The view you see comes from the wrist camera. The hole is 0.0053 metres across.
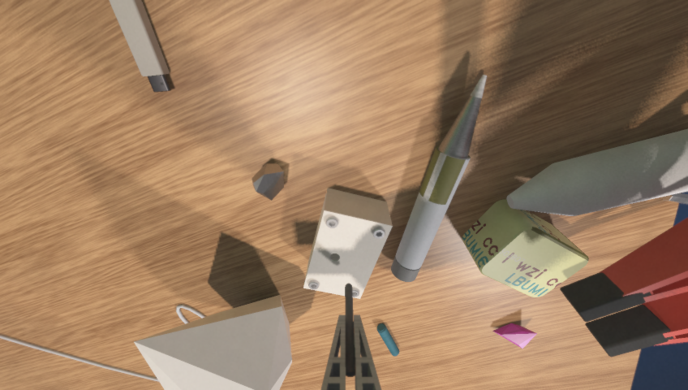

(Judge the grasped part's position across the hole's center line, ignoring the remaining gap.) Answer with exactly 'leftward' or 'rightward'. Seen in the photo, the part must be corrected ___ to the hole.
leftward

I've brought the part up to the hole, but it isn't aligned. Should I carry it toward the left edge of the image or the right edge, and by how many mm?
The left edge, 8.2 mm

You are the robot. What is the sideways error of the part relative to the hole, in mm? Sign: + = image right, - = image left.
+8.2 mm

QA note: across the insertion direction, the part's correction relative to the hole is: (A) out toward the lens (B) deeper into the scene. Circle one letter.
A
